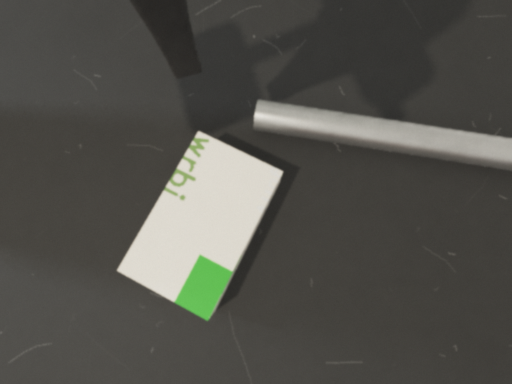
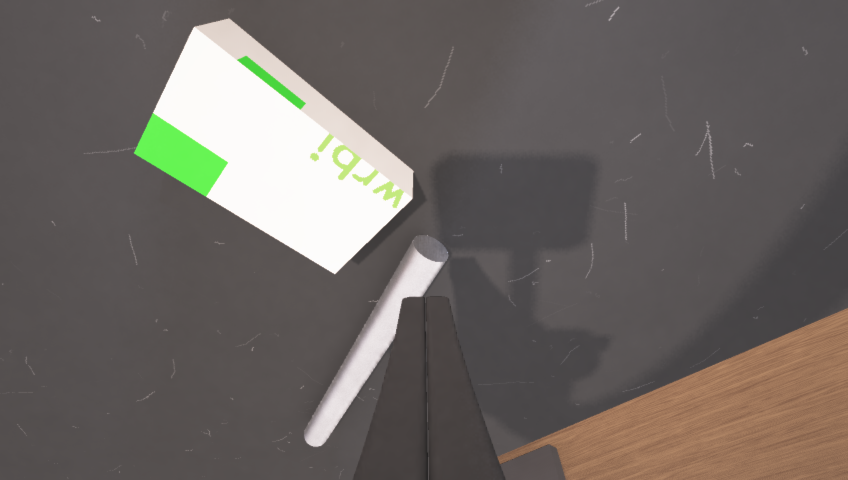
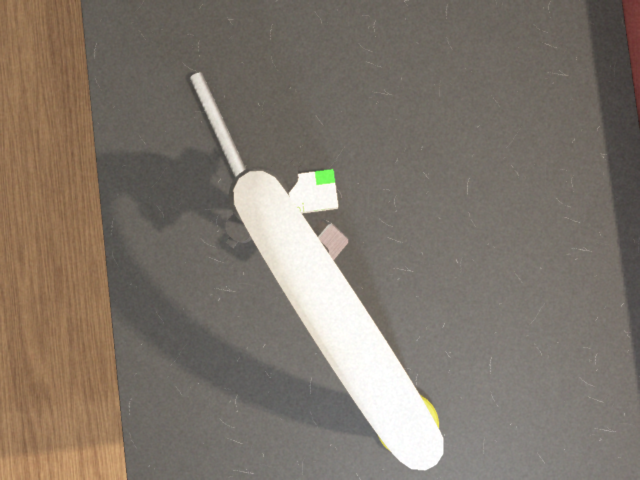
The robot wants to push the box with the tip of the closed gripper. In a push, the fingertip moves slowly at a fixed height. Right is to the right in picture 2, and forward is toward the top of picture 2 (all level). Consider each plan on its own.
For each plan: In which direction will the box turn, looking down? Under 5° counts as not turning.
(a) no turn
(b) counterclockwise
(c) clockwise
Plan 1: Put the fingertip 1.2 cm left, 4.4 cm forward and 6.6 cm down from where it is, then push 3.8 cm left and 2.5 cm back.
a
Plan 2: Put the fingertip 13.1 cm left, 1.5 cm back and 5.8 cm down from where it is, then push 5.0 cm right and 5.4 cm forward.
c
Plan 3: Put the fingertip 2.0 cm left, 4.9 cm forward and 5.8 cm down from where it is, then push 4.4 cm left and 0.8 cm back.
b
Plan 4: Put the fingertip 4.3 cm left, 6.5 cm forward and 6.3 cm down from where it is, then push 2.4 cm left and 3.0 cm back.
b
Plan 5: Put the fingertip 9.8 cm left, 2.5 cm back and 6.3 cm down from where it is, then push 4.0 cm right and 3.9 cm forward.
a
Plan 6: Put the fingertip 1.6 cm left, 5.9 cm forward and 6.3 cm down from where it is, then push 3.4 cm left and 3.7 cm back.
a
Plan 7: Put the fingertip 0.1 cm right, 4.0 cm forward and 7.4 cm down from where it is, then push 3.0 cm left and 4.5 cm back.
c
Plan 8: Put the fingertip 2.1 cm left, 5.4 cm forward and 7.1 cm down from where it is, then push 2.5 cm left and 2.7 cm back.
a
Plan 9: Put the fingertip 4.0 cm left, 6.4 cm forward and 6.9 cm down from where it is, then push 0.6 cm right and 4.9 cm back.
c
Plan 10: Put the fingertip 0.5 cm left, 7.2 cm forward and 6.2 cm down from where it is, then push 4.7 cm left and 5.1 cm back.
a
